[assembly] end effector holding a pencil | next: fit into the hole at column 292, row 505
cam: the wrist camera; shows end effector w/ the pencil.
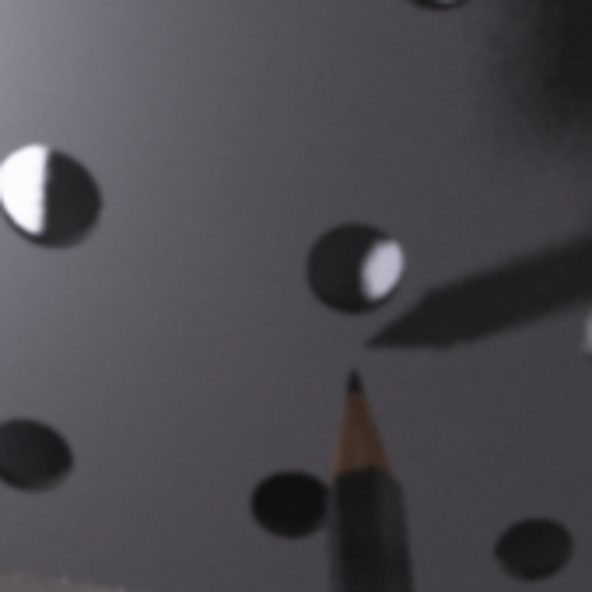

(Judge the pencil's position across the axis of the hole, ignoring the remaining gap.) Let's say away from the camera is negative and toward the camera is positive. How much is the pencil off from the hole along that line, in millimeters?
+20.2 mm
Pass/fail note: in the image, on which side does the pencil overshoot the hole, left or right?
Right
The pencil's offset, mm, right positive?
7.5 mm
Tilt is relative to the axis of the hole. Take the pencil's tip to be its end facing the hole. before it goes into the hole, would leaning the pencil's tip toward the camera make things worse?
yes
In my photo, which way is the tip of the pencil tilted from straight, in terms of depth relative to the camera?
Toward the camera
